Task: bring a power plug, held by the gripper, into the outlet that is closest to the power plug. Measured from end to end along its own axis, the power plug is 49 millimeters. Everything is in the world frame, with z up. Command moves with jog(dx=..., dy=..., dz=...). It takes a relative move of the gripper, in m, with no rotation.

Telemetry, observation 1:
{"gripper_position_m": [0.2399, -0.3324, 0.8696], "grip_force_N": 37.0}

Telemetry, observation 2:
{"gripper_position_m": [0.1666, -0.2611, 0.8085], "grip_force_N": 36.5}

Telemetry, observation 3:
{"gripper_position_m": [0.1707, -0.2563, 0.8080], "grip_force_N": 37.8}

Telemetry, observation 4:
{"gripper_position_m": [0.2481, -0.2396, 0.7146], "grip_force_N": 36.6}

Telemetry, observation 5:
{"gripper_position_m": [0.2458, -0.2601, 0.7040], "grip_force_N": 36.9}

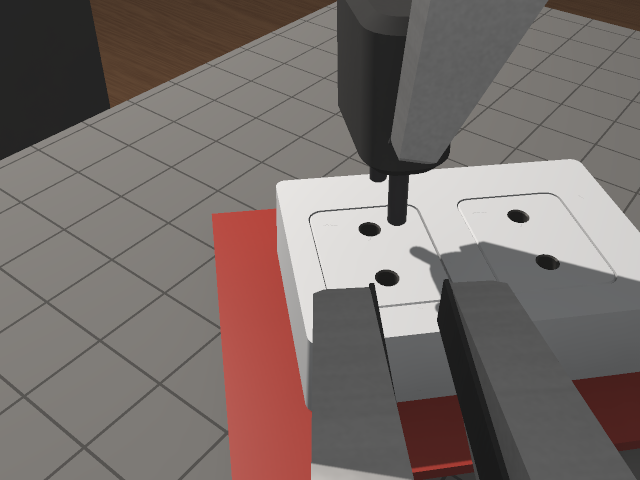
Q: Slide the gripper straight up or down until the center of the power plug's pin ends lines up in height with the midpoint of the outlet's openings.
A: jog(dx=0.0000, dy=0.0000, dz=-0.0163)
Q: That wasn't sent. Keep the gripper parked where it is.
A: jog(dx=0.0000, dy=0.0000, dz=0.0000)
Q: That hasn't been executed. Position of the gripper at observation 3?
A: [0.1707, -0.2563, 0.8080]
